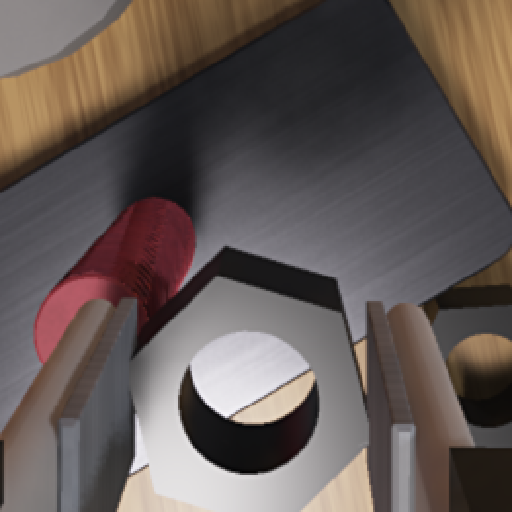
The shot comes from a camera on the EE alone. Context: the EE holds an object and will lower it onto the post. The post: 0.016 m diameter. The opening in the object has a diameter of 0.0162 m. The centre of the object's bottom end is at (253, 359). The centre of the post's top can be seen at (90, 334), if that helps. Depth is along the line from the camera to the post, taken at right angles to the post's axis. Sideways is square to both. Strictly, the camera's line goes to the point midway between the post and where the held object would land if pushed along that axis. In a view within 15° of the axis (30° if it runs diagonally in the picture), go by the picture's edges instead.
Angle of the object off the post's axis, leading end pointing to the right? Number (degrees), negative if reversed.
-2
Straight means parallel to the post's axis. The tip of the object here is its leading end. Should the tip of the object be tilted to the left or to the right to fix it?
The tip should be tilted to the right.
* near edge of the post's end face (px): (112, 283)
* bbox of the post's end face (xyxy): [36, 278, 145, 390]
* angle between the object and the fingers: 0°
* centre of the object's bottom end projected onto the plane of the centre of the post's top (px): (254, 350)
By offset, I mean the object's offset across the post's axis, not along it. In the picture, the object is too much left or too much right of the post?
Too much right
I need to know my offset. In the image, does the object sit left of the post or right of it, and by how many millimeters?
Right of it, 20 mm
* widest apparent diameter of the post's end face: 113 px
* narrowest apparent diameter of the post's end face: 109 px
